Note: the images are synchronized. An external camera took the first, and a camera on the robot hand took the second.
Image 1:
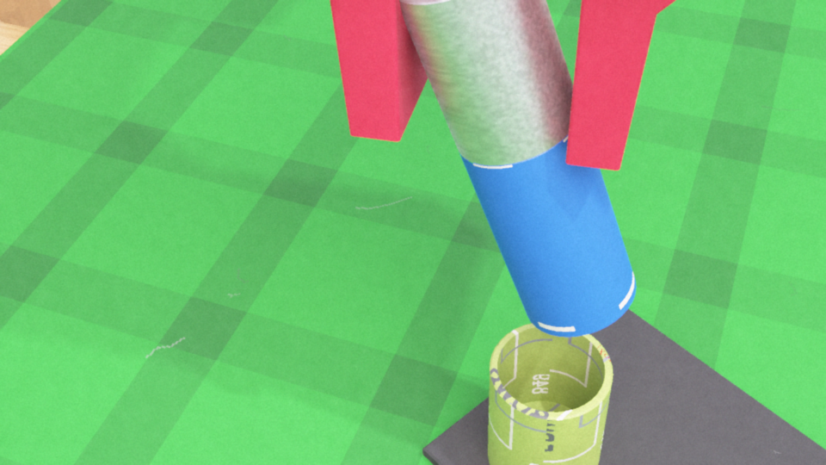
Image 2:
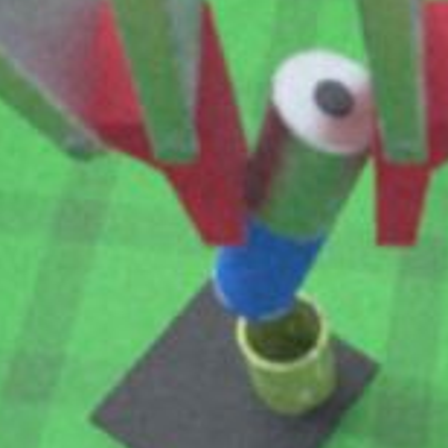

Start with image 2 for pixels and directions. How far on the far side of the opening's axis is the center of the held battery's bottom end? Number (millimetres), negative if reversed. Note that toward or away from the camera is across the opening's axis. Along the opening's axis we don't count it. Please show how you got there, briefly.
Image 2: tip at x=255, y=283, opening at x=282, y=328
Image 1: tip at x=580, y=296, opening at x=551, y=367
Let g be the gap along the axis, d the offset away from image 2's camera, and s the offset to the right in image 2
s ≈ -4.0 mm
In image 2 it looks 12.4 mm out along the axis: 0.48 g + 0.88 d + 0.02 s = 12.4
In image 1 it looks 13.6 mm out along the axis: 0.61 g - 0.78 d - 0.16 s = 13.6
Solving: g = 23.2 mm, d = 1.5 mm
Answer: 1.5
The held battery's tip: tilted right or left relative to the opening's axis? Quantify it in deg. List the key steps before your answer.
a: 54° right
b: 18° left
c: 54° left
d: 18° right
Tip at x=255, y=283
50 mm back along its center line: x=304, y=166
If it were straight, that would be at x=217, y=149
The difference has a component of 79.7 px right
At about 5.12 px/mm, that's 79.7 / 5.12 = 15.6 mm
Its top leans asin(15.6 / 50) = 18° that way, so its tip points left
Answer: b
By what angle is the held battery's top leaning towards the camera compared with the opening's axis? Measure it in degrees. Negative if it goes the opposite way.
8
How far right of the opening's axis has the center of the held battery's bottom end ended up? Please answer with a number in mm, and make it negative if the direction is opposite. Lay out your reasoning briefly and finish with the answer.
Tip at x=255, y=283, opening at x=282, y=328
Gap along the axis ≈ 23.3 mm
Pushed straight in, it lands at x=267, y=327
Its miss has a component of 14.6 px left
Scale that way ≈ 3.65 px/mm
Offset = 14.6 / 3.65 = 4.0 mm
Answer: -4.0
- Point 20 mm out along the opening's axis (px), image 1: x=556, y=303
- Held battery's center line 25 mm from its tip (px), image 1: x=543, y=195
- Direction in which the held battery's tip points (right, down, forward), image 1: [0.35, 0.73, 0.58]
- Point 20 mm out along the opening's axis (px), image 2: x=273, y=291
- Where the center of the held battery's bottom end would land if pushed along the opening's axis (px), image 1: x=571, y=372
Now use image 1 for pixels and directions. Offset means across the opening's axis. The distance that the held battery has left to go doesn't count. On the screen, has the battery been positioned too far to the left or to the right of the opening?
It has been positioned too far to the right.
